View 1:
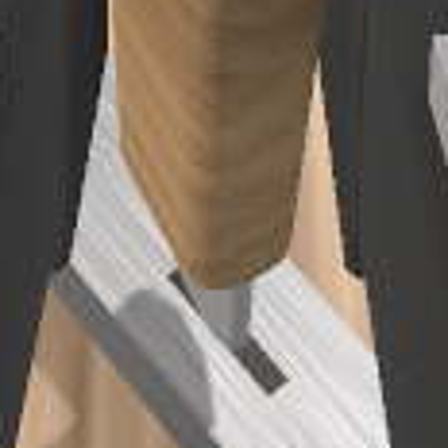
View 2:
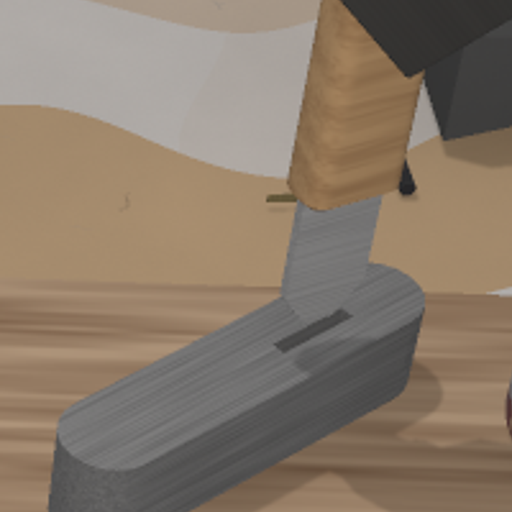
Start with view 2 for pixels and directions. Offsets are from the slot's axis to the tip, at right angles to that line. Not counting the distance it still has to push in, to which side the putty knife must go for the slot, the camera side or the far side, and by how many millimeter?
To the far side, 3 mm.

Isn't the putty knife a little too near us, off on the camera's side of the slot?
Yes

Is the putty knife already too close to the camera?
Yes

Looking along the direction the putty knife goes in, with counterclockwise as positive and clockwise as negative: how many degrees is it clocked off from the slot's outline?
-12°

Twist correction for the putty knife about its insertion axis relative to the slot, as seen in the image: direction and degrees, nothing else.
counterclockwise 12°

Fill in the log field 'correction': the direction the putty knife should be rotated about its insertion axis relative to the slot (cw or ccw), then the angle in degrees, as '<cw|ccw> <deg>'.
ccw 12
